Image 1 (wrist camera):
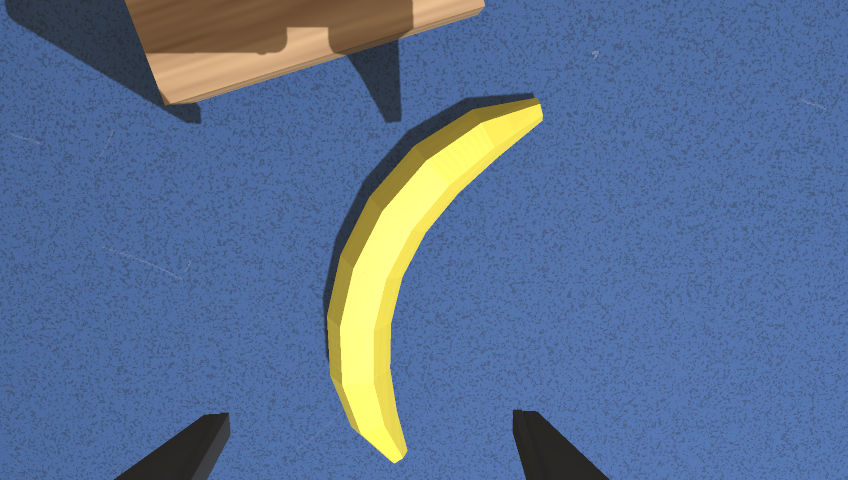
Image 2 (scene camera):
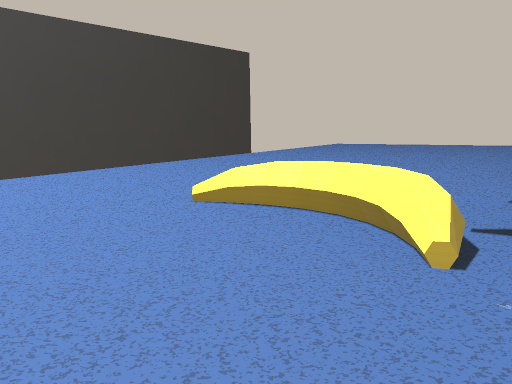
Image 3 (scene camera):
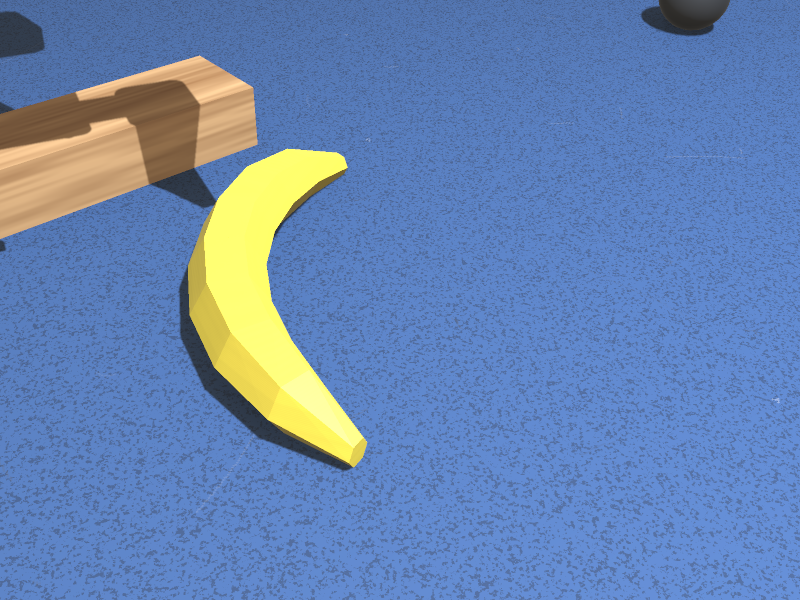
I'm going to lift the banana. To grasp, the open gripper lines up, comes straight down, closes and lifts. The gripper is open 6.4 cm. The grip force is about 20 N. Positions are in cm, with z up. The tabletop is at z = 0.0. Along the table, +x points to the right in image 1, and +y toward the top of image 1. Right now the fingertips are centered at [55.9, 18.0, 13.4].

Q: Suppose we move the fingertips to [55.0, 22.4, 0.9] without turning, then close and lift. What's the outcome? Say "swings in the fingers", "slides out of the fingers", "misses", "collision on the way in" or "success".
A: collision on the way in

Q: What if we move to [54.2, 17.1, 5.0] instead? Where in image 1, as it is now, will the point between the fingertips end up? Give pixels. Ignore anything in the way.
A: [340, 323]

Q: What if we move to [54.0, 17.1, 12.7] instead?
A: [294, 440]

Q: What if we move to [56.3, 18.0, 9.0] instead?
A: [394, 345]
